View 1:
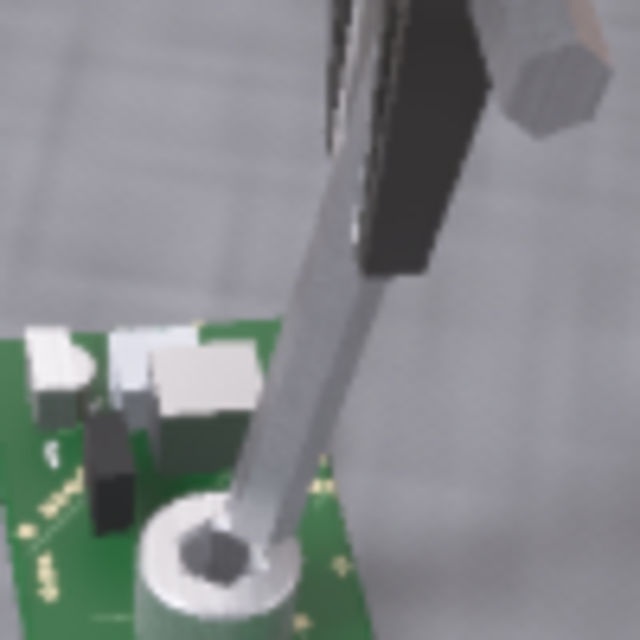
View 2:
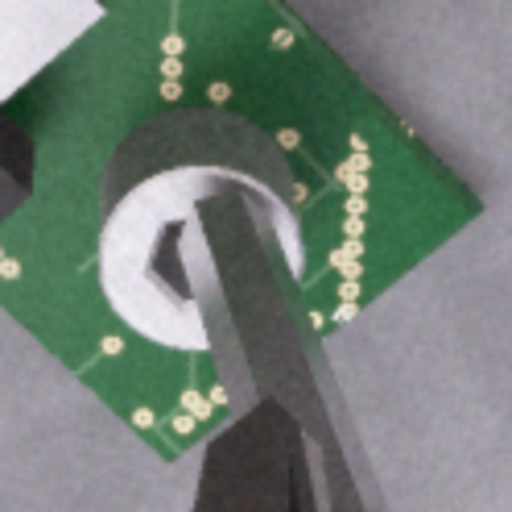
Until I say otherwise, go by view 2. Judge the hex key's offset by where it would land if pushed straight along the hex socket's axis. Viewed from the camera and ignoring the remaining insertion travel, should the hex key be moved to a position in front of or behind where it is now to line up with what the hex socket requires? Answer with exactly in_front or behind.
behind
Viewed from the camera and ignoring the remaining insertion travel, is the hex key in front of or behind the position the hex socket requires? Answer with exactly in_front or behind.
in_front
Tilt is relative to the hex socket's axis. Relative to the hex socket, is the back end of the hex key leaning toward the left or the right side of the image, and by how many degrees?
Toward the right side, 7 degrees
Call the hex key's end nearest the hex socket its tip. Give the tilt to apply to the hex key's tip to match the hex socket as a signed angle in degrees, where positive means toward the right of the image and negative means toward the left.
+7°
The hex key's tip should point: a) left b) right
b
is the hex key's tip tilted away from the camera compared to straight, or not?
yes
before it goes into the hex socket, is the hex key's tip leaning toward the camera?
no
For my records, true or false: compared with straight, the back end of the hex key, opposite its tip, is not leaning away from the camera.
True
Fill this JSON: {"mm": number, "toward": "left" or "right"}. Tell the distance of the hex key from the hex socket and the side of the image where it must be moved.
{"mm": 1.9, "toward": "left"}
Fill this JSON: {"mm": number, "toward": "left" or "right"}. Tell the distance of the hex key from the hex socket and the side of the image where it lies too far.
{"mm": 1.9, "toward": "right"}
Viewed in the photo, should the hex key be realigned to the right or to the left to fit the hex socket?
Left
